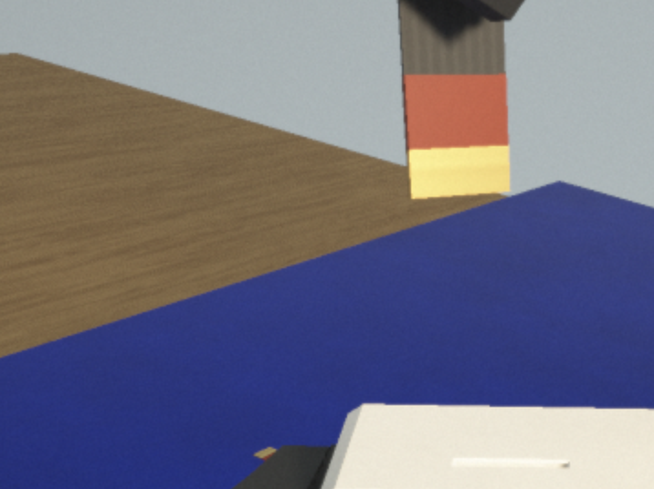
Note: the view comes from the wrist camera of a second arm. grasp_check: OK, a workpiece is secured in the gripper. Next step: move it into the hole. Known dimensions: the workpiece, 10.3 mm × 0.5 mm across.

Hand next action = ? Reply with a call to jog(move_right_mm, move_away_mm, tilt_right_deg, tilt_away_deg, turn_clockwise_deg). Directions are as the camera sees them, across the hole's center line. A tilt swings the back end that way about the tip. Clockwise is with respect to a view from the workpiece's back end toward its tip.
jog(4.6, -0.3, 2, -9, 36)
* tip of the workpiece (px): (460,194)
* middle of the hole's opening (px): (511,462)

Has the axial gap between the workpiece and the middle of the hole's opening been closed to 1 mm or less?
no
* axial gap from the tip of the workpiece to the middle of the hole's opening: 26 mm
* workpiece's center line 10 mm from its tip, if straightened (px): (458,76)
